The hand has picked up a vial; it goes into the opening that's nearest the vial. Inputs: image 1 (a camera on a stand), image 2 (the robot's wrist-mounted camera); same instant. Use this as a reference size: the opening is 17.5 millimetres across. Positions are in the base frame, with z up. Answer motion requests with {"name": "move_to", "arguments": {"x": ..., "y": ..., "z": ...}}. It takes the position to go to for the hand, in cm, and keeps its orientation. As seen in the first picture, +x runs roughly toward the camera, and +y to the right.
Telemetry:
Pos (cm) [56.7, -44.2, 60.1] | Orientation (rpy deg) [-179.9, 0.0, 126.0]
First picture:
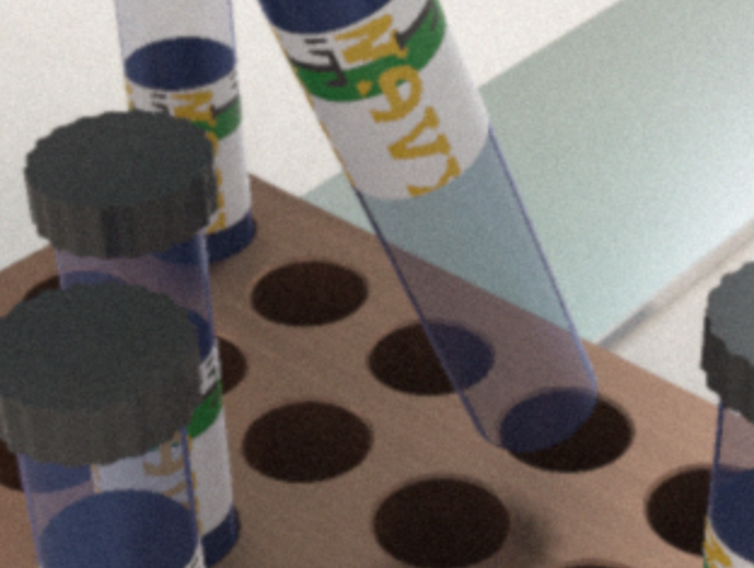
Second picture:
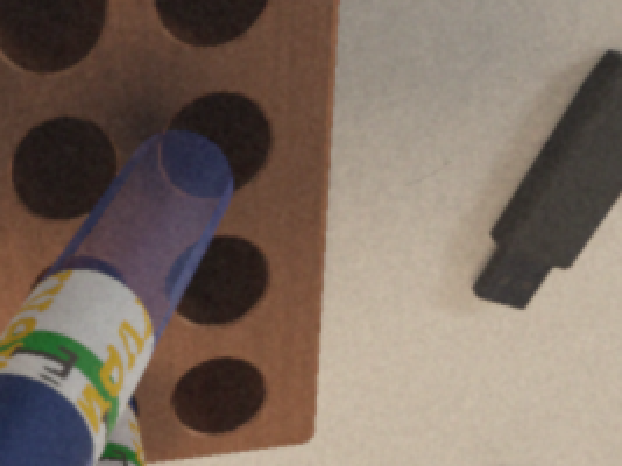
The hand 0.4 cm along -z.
{"name": "move_to", "arguments": {"x": 56.7, "y": -44.2, "z": 59.7}}
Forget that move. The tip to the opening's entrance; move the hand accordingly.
{"name": "move_to", "arguments": {"x": 56.1, "y": -43.7, "z": 59.2}}
